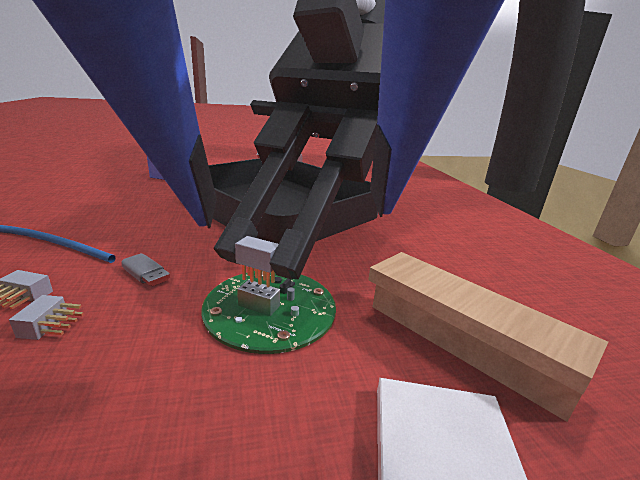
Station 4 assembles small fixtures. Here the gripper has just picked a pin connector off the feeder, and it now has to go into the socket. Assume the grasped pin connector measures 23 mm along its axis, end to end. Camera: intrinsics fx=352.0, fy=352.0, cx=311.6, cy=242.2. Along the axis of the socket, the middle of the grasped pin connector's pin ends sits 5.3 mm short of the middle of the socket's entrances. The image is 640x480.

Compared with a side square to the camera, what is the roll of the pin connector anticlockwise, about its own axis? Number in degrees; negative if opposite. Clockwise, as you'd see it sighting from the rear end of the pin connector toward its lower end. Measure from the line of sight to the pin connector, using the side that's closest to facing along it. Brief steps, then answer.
Across its lower end, its midline runs from (245, 276) to (271, 284)
Square to the camera, that would run from (243, 281) to (273, 280)
So it's rolled about 32° clockwise
=> -32
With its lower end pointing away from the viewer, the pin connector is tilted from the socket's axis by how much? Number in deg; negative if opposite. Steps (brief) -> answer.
Lower end at (258, 280)
20 mm back along its center line: (258, 248)
If it were straight, that would be at (258, 248)
The difference has a component of 0.0 px toward the viewer
At about 0.85 px/mm, that's 0.0 / 0.85 = 0.0 mm
Its rear end leans asin(0.0 / 20) = 0° that way
=> 0
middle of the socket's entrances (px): (258, 288)
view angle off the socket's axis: 57°
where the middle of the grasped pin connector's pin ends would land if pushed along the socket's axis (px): (258, 288)
